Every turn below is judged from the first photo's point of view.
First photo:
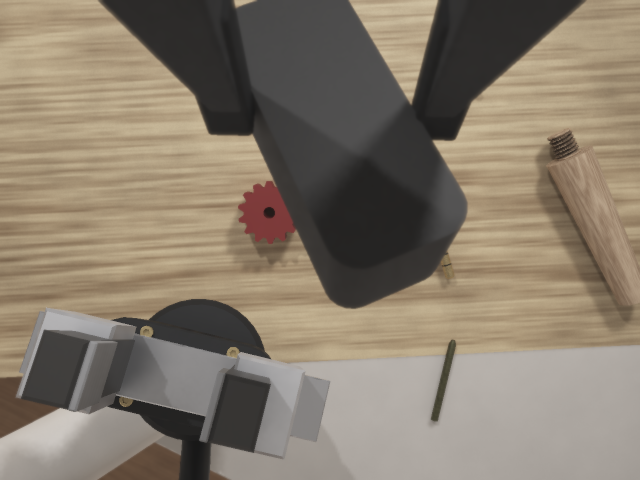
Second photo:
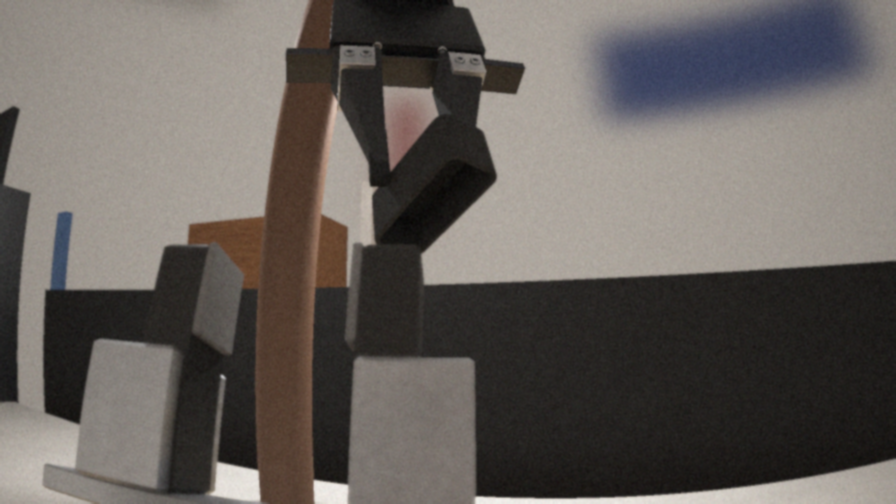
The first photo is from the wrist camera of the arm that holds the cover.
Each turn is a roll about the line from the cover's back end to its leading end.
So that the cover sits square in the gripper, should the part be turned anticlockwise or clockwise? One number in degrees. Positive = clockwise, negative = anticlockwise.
25
